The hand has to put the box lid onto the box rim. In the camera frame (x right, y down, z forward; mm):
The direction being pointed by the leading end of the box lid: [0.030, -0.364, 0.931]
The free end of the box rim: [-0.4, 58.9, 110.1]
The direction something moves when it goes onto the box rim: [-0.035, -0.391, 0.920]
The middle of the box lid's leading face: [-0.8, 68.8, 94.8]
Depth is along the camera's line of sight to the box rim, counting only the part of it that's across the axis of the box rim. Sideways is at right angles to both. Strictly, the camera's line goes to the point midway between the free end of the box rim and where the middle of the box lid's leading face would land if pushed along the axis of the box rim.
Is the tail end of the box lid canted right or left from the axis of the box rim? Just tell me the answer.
left

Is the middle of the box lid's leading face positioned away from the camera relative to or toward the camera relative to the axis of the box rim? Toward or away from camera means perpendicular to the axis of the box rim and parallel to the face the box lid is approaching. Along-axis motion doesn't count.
away

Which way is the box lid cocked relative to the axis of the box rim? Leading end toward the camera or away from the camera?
away

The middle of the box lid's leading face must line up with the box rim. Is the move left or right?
right
